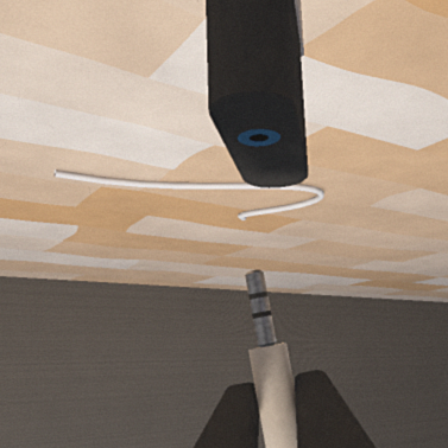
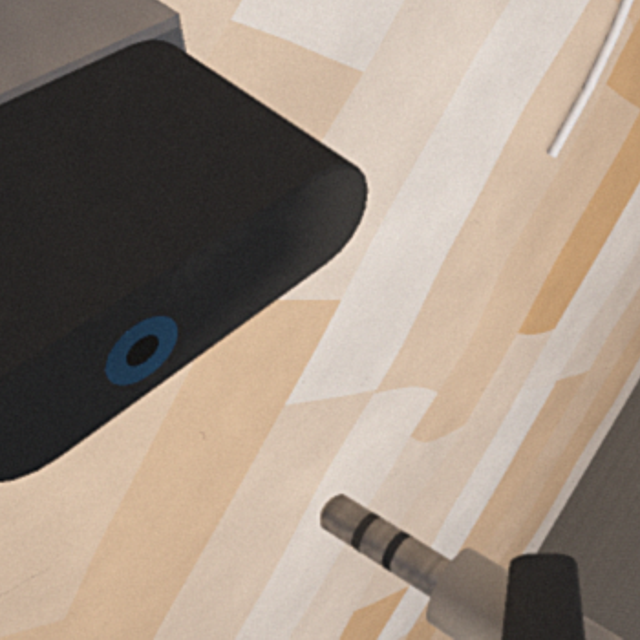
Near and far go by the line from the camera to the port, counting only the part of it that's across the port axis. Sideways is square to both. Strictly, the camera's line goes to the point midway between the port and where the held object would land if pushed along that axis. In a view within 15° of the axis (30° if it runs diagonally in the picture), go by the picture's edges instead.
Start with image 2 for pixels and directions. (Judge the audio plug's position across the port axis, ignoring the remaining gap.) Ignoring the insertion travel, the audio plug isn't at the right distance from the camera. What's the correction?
Bring it closer to the camera.
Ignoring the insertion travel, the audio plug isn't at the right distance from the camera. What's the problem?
It's too far from the camera.
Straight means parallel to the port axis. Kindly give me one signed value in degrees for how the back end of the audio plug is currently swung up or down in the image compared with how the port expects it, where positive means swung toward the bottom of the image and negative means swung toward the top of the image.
-7.4°
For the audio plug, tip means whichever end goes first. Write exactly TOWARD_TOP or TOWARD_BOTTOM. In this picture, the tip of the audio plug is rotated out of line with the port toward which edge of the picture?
TOWARD_BOTTOM
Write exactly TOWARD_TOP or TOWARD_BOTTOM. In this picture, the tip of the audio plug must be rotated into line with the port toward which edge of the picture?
TOWARD_TOP
